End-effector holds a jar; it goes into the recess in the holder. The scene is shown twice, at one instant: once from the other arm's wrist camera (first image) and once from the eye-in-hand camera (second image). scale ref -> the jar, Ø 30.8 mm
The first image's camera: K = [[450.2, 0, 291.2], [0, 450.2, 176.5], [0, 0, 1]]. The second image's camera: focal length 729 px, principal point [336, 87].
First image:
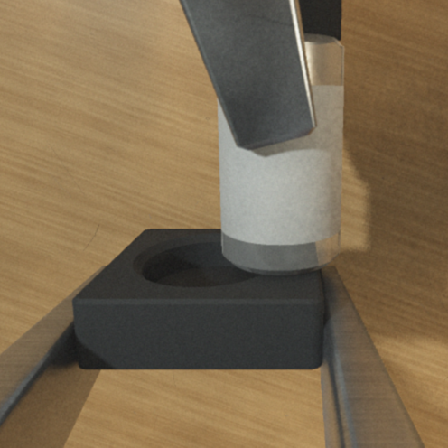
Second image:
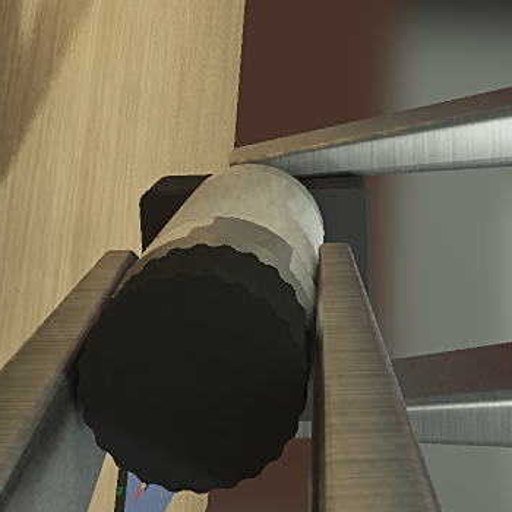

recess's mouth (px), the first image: [209, 256]
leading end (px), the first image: [281, 255]
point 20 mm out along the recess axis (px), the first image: [206, 181]
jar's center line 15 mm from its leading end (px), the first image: [281, 199]
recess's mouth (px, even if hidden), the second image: [257, 316]
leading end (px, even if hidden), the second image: [253, 231]
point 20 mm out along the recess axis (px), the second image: [246, 358]
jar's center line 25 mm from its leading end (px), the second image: [237, 271]
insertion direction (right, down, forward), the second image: [-0.01, -0.09, 1.00]
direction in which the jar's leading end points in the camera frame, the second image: [0.00, -0.09, 1.00]
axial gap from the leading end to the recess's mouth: 0 mm
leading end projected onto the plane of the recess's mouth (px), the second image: [253, 231]
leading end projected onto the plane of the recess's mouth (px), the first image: [281, 256]
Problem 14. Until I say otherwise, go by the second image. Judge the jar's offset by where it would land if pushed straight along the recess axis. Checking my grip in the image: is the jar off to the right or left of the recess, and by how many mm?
Left, 6 mm
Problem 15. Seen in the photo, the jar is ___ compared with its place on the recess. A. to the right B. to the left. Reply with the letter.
B
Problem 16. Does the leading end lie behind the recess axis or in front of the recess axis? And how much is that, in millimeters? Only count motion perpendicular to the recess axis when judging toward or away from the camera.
18 mm in front
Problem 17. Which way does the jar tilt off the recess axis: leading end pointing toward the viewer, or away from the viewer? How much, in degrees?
0.1° toward
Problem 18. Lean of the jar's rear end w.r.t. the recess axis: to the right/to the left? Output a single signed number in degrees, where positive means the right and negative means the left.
-0.4
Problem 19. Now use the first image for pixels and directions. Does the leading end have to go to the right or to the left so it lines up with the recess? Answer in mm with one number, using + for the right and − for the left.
-19
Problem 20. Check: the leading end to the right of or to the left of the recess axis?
right
